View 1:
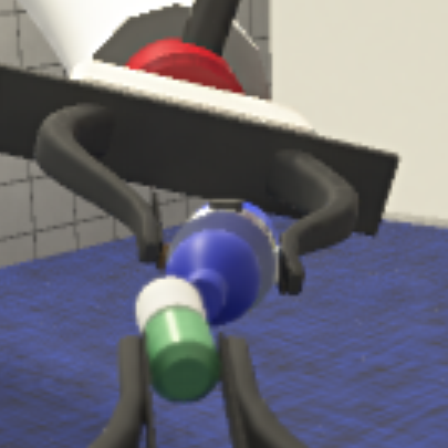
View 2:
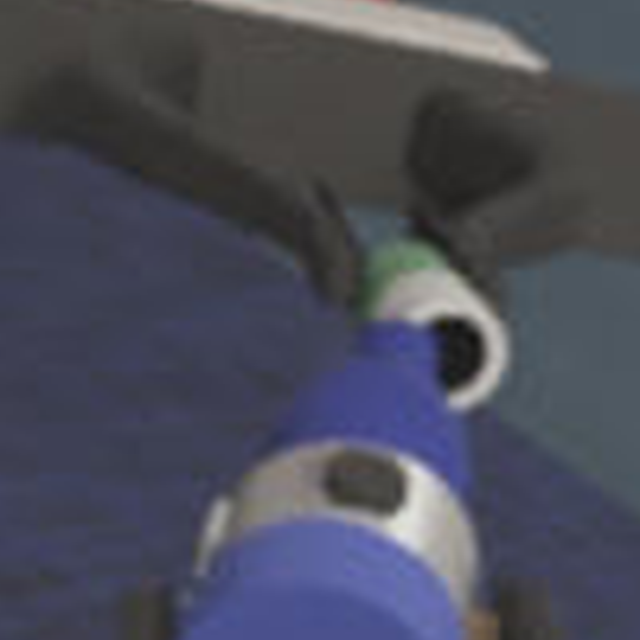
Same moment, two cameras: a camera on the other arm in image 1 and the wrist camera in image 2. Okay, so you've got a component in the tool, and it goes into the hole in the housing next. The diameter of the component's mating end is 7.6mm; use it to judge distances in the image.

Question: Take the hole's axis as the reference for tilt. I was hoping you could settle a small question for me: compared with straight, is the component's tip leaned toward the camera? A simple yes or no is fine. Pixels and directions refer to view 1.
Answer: Yes
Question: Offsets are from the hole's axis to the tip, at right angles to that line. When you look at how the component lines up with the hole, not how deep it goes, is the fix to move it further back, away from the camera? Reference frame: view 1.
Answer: No
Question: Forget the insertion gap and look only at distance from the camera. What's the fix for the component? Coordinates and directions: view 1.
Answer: Move it toward the camera.
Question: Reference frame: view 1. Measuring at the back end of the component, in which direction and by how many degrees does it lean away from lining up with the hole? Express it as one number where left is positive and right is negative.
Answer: -9°
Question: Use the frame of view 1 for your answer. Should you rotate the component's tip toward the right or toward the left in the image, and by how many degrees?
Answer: Toward the right, 9°
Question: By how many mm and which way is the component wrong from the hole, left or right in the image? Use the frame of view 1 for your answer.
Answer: 5 mm right
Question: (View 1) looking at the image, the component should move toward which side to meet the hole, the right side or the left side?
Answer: the left side
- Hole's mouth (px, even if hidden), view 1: [168, 307]
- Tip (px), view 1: [199, 301]
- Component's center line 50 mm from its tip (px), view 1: [226, 255]
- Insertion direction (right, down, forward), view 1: [0.08, 0.47, -0.88]
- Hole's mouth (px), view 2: [447, 354]
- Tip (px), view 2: [396, 353]
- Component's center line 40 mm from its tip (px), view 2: [339, 579]
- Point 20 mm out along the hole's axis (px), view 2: [496, 417]
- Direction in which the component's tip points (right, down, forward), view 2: [0.17, -0.52, 0.83]
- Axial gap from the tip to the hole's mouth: 3 mm
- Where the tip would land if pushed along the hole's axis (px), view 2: [391, 346]
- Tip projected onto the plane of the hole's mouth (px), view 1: [201, 308]
